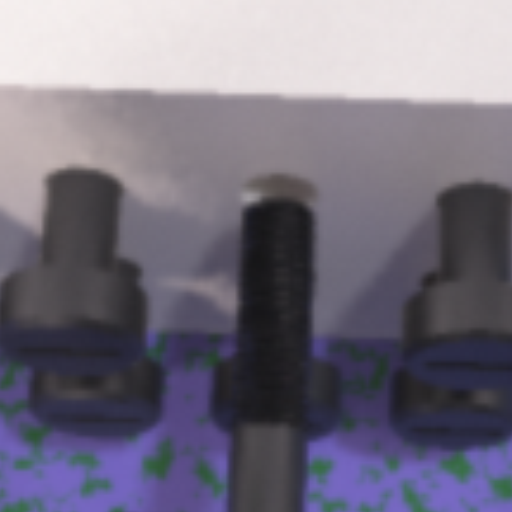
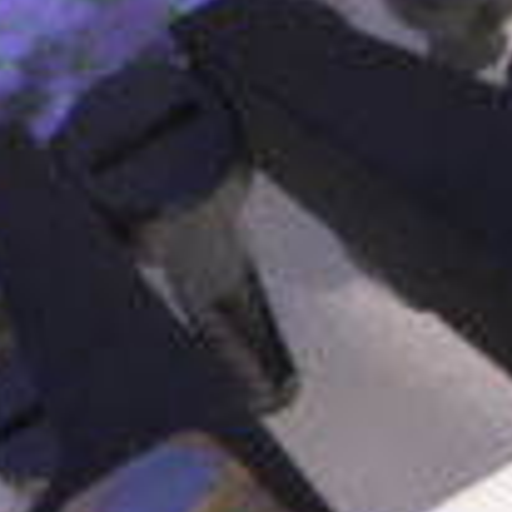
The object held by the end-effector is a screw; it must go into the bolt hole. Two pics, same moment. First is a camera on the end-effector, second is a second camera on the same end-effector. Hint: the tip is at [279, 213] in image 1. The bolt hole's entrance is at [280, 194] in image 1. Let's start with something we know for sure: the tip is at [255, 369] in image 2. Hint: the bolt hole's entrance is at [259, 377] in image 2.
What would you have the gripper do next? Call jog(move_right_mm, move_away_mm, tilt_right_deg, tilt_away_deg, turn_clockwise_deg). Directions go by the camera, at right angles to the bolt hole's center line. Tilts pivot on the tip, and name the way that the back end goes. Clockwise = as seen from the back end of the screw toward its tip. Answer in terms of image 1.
jog(0.0, 0.0, 0, 0, 0)
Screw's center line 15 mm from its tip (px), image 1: [271, 392]
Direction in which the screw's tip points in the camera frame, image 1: [0.03, -0.94, 0.33]
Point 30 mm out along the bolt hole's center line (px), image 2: [170, 193]
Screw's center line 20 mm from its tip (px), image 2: [199, 251]
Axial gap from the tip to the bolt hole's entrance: 2 mm
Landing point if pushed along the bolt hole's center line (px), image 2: [259, 377]
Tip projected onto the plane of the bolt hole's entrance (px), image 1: [280, 193]
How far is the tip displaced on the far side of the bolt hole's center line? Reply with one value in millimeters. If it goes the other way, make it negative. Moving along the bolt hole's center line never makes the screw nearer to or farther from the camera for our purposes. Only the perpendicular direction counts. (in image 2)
0
